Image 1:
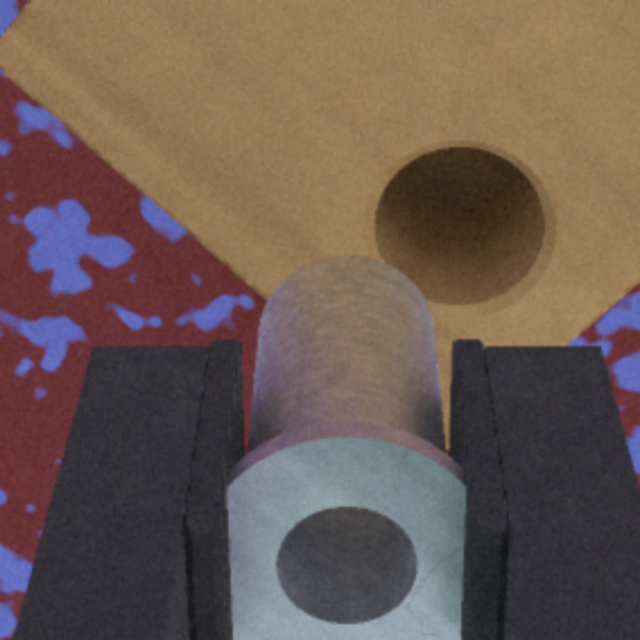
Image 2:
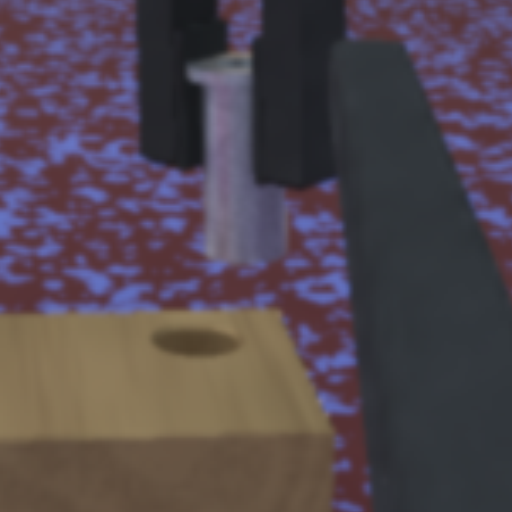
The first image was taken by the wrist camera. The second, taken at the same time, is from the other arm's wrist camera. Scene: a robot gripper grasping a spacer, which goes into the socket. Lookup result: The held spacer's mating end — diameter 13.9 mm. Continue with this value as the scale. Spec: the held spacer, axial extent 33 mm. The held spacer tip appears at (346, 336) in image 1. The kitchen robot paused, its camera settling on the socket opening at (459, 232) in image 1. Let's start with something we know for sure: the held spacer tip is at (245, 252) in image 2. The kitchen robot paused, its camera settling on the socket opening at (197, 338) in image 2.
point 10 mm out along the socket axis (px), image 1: (458, 279)
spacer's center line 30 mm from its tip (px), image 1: (346, 542)
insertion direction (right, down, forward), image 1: [0.06, -0.50, 0.86]
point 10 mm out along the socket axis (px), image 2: (199, 284)
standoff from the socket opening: 17 mm
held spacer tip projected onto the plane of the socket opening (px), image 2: (243, 348)
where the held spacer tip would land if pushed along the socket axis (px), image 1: (358, 249)

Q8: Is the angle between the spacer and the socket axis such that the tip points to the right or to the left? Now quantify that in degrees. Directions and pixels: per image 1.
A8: left, 3°

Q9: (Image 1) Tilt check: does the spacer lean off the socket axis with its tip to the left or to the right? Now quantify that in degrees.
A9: left, 3°

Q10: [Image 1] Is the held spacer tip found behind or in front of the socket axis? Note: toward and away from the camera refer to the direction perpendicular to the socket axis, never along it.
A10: behind

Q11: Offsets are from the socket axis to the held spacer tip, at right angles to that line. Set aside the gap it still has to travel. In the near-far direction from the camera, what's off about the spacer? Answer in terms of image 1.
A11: It's too far from the camera.

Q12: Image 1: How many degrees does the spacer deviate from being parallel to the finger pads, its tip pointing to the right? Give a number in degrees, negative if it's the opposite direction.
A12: 0

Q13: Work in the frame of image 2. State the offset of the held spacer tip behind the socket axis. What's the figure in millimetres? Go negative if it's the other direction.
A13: -4

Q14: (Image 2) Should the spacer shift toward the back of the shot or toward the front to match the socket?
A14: Toward the back

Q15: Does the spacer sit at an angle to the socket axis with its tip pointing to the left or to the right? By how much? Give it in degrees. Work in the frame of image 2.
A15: right, 3°

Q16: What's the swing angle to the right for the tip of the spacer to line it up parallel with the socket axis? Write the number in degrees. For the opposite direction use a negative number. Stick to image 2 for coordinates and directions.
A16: -3
